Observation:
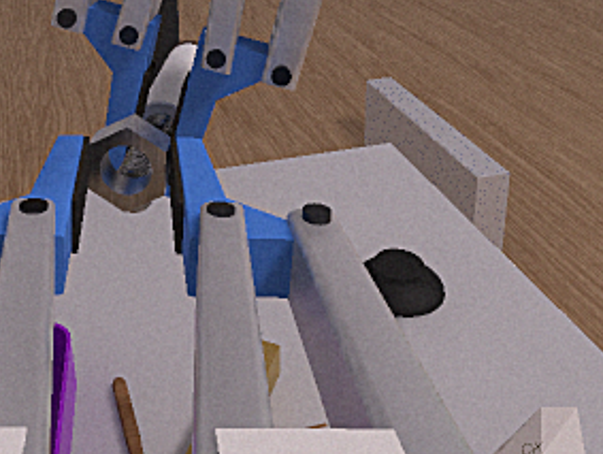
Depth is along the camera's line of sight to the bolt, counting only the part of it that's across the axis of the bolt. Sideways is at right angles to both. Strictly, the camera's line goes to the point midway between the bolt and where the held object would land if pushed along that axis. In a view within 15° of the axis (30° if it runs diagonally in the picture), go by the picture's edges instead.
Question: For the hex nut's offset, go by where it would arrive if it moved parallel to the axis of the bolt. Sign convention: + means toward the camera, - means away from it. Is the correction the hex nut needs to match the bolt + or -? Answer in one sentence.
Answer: The correction is -.

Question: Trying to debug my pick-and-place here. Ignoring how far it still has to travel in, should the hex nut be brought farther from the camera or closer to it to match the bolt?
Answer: Farther

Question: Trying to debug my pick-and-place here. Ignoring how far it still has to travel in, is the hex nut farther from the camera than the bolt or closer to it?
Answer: Closer
